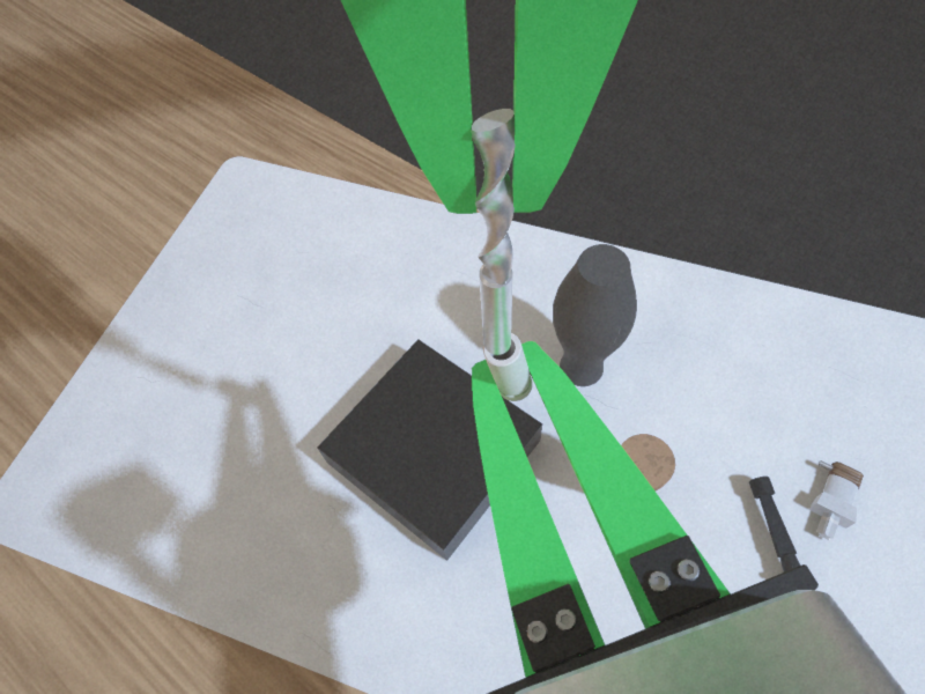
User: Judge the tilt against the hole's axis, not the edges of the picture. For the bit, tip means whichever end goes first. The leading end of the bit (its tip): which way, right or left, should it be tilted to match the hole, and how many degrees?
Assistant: Right, 8°

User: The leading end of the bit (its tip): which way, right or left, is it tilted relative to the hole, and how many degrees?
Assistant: Left, 8°

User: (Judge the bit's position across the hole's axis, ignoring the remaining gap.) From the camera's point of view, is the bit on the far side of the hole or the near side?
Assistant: The near side

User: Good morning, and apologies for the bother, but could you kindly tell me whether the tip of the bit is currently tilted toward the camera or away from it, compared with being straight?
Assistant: Away

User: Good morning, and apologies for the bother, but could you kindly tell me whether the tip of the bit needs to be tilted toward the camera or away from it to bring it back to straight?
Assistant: Toward

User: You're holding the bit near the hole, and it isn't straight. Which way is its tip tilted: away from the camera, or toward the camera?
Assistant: away
